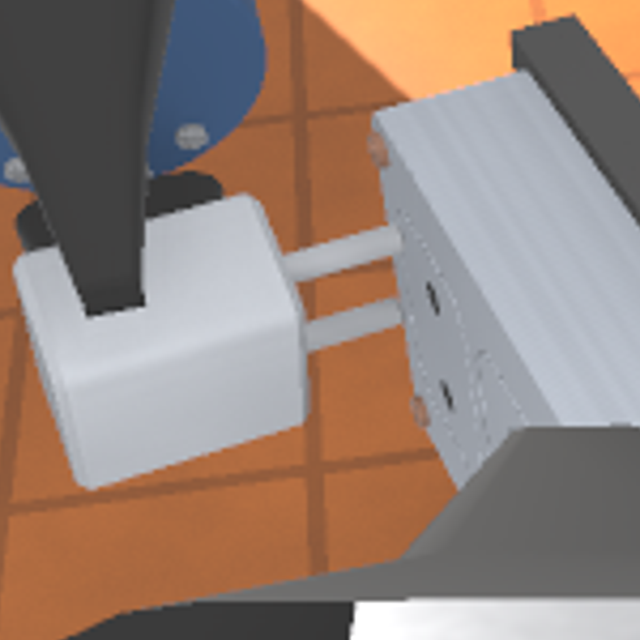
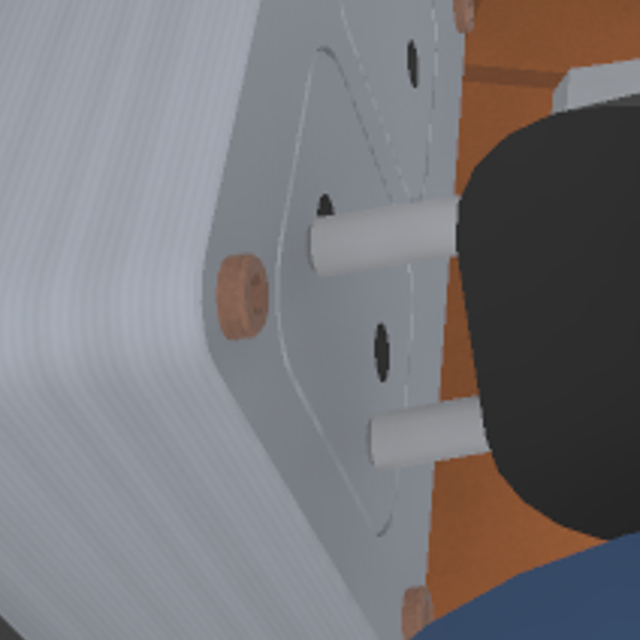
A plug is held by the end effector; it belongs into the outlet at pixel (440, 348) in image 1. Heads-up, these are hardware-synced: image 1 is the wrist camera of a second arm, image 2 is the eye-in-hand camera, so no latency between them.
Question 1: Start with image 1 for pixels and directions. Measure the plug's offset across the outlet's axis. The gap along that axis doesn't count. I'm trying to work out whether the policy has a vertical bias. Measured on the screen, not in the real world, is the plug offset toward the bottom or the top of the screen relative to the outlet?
Top
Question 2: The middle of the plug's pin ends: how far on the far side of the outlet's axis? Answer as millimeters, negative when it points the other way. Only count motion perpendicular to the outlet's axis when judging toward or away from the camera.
3
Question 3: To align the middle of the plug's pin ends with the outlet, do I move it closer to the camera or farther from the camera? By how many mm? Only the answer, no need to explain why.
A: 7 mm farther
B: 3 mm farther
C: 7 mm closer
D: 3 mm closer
D
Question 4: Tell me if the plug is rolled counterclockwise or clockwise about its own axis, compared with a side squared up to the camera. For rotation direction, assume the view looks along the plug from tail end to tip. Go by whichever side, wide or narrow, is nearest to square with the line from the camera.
Counterclockwise
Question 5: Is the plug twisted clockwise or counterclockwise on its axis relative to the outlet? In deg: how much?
18° clockwise
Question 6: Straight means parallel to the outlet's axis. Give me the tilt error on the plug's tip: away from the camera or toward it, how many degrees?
Away from the camera, 2°
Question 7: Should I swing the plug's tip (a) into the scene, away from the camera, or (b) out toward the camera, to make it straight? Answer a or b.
b
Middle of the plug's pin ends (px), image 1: [400, 274]
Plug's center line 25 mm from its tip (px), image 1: [237, 322]
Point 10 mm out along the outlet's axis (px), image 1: [376, 368]
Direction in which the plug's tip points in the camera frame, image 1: [0.92, -0.29, 0.28]
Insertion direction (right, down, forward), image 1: [0.92, -0.30, 0.25]
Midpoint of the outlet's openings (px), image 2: [355, 292]
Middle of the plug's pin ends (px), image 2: [343, 349]
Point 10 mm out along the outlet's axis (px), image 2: [476, 277]
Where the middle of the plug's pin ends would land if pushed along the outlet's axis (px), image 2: [317, 352]
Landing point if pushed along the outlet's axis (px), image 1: [412, 270]
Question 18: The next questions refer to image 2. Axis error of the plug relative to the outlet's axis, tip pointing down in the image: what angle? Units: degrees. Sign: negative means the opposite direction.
2
